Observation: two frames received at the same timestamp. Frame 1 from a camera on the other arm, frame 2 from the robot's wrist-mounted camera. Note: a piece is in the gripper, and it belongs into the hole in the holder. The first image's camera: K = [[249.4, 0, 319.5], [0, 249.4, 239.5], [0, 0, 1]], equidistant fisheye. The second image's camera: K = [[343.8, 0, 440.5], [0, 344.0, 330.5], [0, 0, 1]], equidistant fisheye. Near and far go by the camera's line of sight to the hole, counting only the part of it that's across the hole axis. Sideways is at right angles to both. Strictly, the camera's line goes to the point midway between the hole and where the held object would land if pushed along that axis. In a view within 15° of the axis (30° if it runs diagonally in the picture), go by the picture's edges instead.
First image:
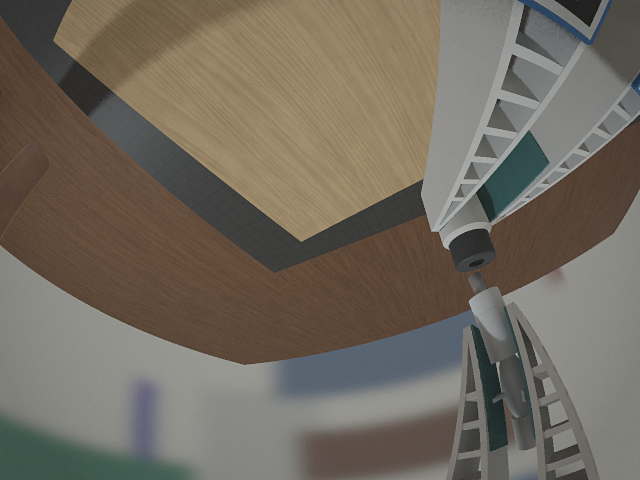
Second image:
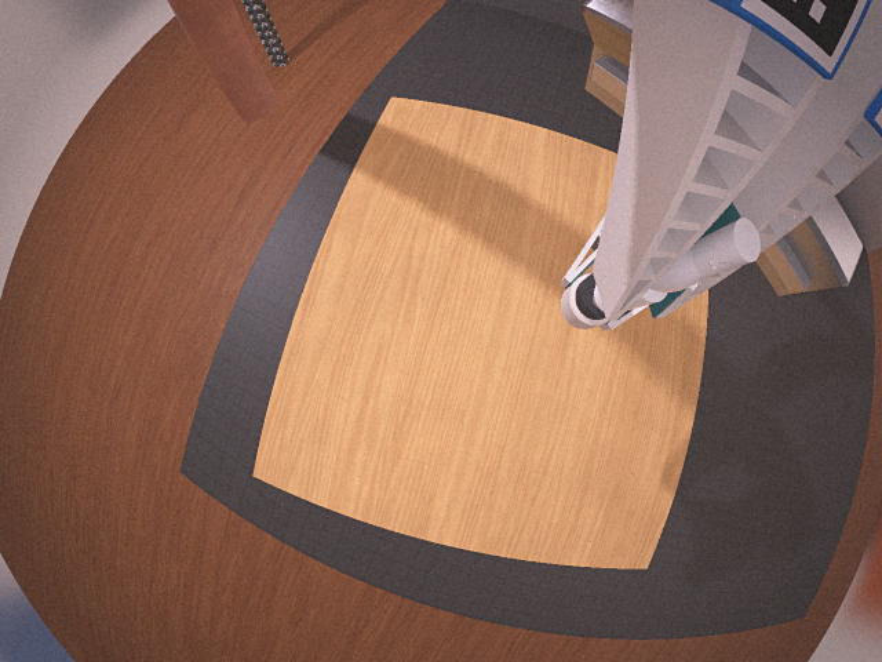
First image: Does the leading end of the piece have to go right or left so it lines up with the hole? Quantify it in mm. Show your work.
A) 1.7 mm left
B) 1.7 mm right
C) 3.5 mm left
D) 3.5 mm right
Leading end at (474,275), hole at (476,263)
Gap along the axis ≈ 2.6 mm
Pushed straight in, it lands at (472,267)
Its miss has a component of 5.6 px left
Scale that way ≈ 3.22 px/mm
Offset = 5.6 / 3.22 = 1.7 mm
Answer: B
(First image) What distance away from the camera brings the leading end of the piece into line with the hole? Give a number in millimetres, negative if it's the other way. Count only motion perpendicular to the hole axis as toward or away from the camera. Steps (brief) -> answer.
The first image: leading end at (474,275), hole at (476,263)
The second image: leading end at (599,300), hole at (603,293)
Let g be the gap along the axis, d the offset away from the first image's camera, and s the offset to the right in the first image
s ≈ -1.7 mm
In the first image it looks 3.2 mm out along the axis: 0.96 g + 0.29 d = 3.2
In the second image it looks 1.0 mm across the axis (down is positive): 0.78 d + 0.63 s = 1.0
Solving: g = 2.5 mm, d = 2.7 mm
Answer: -2.7
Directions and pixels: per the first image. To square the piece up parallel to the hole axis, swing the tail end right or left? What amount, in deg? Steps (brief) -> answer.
Leading end at (474,275)
50 mm back along its center line: (526,433)
If it were straight, that would be at (501,439)
The difference has a component of 25.8 px right
At about 3.54 px/mm, that's 25.8 / 3.54 = 7.3 mm
Its tail end leans asin(7.3 / 50) = 8° that way, so its leading end points left
Answer: Left, 8°
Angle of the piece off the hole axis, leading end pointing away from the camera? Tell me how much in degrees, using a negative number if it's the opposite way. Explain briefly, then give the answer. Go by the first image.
If it were straight, the piece would be seen about 76° from end-on
It's seen about 74° from end-on
Its tail end leans 76 - 74 = 2° towards the camera, so its leading end points away from the camera
Answer: 2
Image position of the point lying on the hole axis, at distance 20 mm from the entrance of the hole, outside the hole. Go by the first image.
(494,329)
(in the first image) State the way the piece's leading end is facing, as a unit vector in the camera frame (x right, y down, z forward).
[-0.16, -0.79, 0.59]
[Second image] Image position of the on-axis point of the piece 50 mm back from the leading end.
(731,246)
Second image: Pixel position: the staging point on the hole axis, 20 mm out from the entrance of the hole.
(629,278)
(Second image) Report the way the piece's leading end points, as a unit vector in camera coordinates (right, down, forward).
[-0.01, 0.09, 1.00]
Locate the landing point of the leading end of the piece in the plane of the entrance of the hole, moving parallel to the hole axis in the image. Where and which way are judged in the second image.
(596,301)
